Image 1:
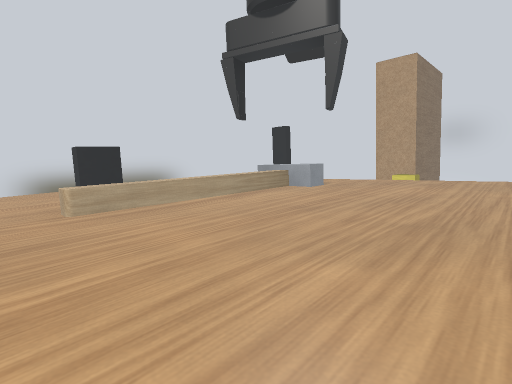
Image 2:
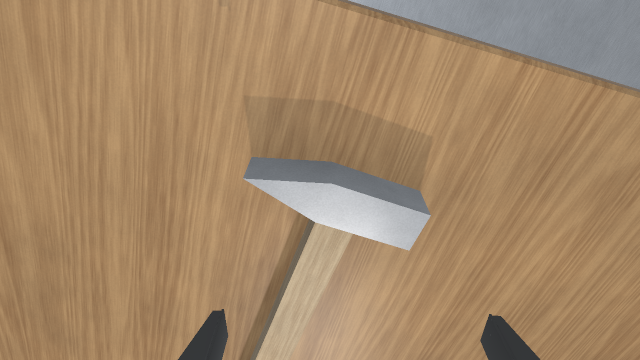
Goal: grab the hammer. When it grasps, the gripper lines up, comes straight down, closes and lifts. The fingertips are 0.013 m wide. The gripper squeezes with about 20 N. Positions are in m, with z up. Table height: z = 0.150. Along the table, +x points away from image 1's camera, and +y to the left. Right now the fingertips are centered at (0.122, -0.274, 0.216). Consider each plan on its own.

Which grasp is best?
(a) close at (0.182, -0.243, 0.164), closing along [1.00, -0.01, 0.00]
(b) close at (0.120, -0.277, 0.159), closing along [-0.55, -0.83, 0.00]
(b)

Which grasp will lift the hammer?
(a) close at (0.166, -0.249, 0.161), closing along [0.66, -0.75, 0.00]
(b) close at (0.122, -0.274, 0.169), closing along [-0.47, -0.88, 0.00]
(a)

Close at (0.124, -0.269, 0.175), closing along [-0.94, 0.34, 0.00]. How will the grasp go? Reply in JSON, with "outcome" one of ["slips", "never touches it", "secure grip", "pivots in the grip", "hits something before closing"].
{"outcome": "never touches it"}

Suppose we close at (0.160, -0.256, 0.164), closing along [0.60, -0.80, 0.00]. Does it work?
Yes

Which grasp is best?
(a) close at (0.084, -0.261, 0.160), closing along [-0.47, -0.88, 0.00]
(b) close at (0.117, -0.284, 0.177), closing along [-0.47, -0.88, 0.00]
(a)

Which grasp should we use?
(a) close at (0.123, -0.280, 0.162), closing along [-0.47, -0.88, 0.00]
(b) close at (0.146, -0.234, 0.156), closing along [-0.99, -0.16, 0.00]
(a)

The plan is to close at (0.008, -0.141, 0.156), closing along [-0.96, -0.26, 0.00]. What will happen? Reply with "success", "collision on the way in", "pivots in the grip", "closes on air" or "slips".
pivots in the grip

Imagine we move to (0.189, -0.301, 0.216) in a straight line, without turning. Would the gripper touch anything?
No.

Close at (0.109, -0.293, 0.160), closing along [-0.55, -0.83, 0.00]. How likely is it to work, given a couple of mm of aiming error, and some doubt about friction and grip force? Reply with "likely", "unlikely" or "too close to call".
too close to call
